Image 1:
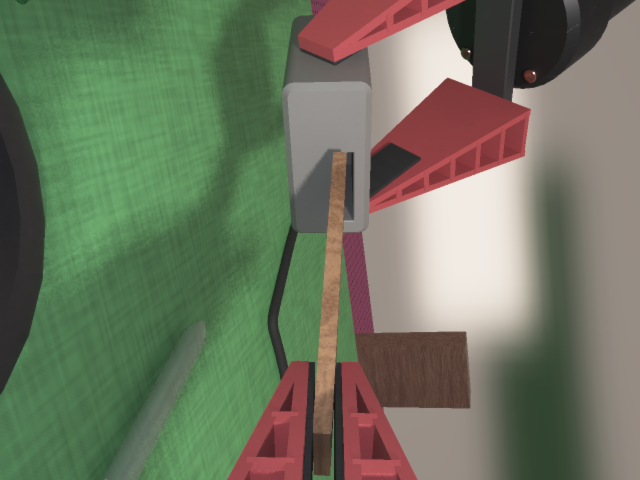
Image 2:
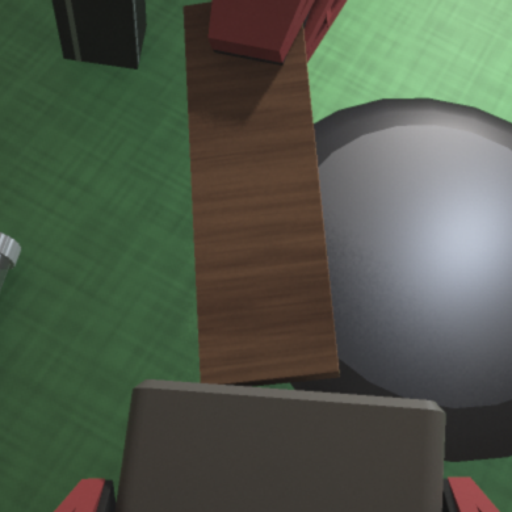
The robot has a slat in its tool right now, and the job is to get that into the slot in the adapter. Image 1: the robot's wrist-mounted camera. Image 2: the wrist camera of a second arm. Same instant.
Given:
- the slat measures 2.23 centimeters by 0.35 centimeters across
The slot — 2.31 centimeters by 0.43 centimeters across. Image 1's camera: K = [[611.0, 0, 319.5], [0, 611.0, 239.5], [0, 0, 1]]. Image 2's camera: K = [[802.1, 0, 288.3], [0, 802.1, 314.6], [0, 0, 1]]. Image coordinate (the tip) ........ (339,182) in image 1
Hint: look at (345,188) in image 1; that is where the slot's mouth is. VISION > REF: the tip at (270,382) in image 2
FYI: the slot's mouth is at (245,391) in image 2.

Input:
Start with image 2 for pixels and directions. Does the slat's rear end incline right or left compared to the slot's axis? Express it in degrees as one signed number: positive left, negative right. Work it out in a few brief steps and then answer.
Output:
Tip at (270,382)
50 mm back along its center line: (250,115)
If it were straight, that would be at (297,106)
The difference has a component of 46.2 px left
At about 5.57 px/mm, that's 46.2 / 5.57 = 8.3 mm
Its rear end leans asin(8.3 / 50) = 10° that way, so its tip points right
So: 10

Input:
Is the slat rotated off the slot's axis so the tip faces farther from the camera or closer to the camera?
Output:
closer

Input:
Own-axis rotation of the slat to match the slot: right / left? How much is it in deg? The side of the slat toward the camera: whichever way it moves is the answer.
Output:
right, 2°

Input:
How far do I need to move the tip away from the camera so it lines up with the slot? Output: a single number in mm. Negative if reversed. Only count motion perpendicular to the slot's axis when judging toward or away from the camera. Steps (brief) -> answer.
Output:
Image 2: tip at (270,382), slot at (245,391)
Image 1: tip at (339,182), slot at (345,188)
Let g be the gap along the axis, d the offset away from image 2's camera, and s the offset to the right in image 2
s ≈ 3.9 mm
In image 2 it looks 1.9 mm out along the axis: 0.99 g - 0.16 d = 1.9
In image 1 it looks -1.8 mm across the axis (right is positive): -0.99 d - 0.13 s = -1.8
Solving: g = 2.1 mm, d = 1.3 mm
So: -1.3
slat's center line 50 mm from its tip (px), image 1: (329,342)
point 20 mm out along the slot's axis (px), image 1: (346,234)
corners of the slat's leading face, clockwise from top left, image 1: (333,151), (346,151), (344,210), (332,209)
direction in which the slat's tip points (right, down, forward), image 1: [0.06, -0.77, 0.64]
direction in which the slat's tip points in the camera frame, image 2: [0.08, 0.94, -0.32]
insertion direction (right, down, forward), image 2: [-0.09, 0.96, -0.26]
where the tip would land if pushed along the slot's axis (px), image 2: (269,395)
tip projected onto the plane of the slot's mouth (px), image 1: (339,177)

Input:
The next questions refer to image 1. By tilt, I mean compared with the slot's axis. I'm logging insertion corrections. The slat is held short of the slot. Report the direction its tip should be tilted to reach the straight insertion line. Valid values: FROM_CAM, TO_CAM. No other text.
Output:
FROM_CAM

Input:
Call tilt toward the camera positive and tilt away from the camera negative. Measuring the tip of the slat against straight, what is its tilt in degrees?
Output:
+10°
